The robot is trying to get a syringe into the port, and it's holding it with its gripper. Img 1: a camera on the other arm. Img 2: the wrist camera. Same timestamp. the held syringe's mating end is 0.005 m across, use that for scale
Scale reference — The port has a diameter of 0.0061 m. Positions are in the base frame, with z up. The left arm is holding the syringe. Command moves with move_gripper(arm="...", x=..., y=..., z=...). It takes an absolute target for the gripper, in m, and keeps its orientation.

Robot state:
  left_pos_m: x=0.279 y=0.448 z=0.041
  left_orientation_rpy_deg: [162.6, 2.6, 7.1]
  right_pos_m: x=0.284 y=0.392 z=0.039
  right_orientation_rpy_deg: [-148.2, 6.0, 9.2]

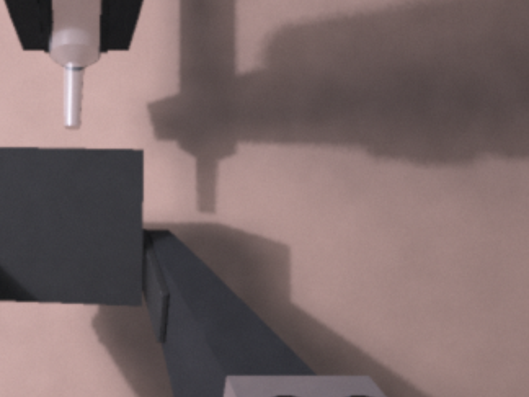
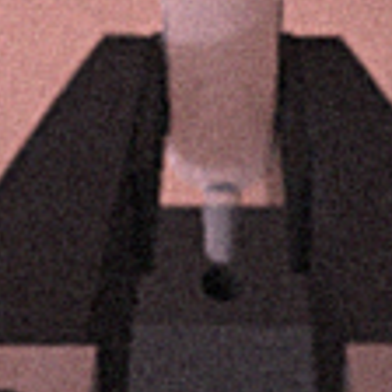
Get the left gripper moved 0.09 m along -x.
move_gripper(arm="left", x=0.189, y=0.448, z=0.041)
